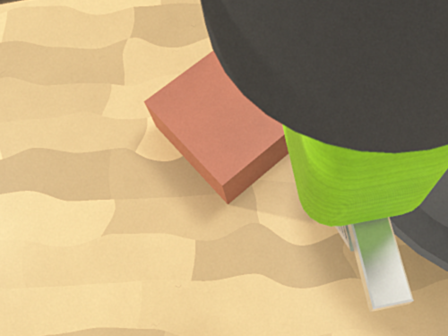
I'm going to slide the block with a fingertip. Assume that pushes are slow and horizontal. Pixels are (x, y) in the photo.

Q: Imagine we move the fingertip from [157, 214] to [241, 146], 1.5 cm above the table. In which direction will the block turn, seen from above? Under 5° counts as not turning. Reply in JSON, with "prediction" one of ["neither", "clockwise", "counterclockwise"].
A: {"prediction": "counterclockwise"}
